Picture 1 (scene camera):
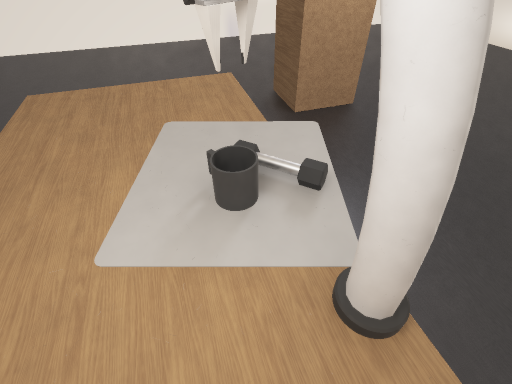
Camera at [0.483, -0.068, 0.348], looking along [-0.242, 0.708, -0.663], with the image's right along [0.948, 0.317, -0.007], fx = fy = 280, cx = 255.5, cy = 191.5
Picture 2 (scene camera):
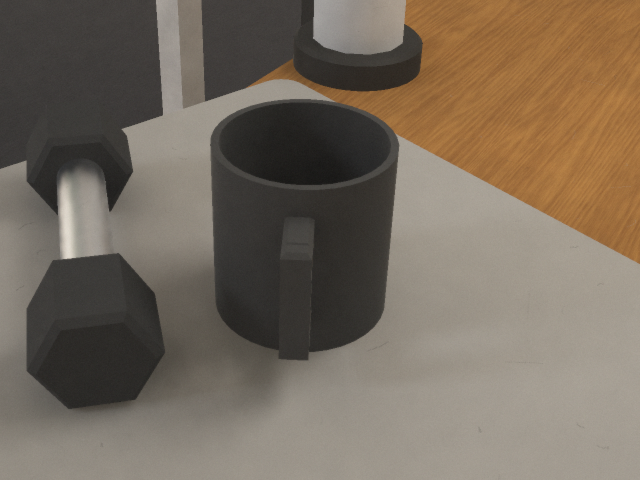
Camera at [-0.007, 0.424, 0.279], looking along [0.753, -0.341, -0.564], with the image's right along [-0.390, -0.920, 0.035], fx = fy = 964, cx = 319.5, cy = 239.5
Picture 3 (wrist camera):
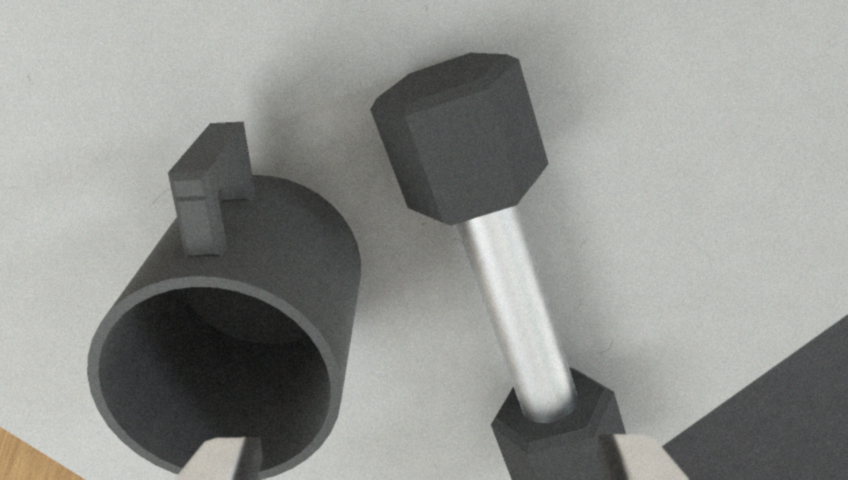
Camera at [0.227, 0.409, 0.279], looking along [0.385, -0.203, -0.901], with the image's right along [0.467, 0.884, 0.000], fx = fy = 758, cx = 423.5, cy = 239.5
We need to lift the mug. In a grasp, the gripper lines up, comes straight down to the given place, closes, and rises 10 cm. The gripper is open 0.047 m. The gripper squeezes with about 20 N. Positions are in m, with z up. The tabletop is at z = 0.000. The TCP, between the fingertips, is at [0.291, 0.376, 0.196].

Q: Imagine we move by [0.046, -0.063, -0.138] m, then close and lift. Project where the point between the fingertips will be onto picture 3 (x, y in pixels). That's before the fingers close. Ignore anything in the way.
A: [325, 332]

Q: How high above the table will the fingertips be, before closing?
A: 0.058 m

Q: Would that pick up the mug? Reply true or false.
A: true

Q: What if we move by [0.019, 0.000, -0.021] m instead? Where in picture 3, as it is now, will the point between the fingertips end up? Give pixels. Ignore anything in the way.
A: [477, 436]

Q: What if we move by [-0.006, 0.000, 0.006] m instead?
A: [407, 445]

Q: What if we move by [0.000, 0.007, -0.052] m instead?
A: [461, 256]

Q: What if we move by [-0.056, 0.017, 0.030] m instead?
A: [285, 101]

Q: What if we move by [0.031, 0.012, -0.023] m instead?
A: [564, 453]
